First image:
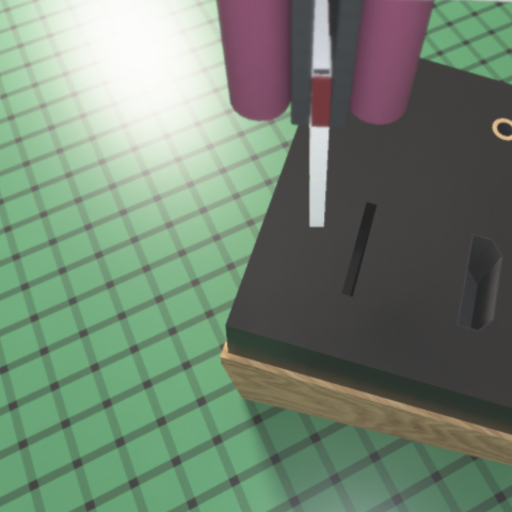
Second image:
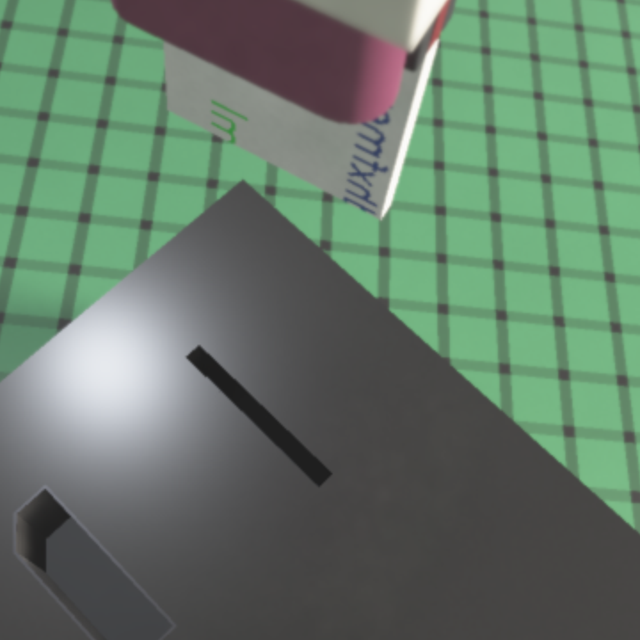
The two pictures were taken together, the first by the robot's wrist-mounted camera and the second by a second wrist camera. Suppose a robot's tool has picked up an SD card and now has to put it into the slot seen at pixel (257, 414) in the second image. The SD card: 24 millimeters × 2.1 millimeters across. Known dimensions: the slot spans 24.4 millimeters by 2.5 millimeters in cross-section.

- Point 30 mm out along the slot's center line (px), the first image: (387, 173)
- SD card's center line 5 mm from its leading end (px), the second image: (280, 126)

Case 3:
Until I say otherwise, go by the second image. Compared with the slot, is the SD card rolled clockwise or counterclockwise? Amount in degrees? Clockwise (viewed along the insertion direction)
16 degrees counterclockwise
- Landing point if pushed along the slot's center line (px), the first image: (298, 263)
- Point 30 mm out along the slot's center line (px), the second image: (249, 324)
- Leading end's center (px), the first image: (316, 164)
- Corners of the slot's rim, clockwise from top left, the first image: (366, 201), (377, 204), (352, 296), (341, 293)
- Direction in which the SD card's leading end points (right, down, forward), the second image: [-0.11, 0.44, 0.89]

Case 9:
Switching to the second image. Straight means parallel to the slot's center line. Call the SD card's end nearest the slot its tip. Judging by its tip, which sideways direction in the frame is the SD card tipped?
Left

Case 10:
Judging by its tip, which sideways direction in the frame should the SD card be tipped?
Right
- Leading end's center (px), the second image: (277, 157)

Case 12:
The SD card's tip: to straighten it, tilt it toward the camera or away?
Away, by 3°.
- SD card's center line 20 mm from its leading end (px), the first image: (318, 74)

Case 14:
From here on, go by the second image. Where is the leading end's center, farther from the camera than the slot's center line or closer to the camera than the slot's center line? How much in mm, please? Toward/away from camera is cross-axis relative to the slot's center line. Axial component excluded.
14.2 mm farther

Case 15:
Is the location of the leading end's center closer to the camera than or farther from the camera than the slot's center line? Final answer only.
Farther

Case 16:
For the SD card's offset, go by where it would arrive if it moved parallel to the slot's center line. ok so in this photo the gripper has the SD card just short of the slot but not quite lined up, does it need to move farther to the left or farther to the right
farther to the left

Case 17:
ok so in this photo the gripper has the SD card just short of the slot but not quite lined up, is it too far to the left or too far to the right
too far to the right
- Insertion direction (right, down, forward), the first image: [-0.13, 0.44, 0.89]
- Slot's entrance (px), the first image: (360, 247)
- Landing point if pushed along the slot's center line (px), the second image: (280, 310)

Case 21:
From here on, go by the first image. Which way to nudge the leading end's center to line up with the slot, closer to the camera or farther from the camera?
Farther

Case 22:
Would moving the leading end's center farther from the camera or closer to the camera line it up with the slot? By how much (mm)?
8.0 mm farther
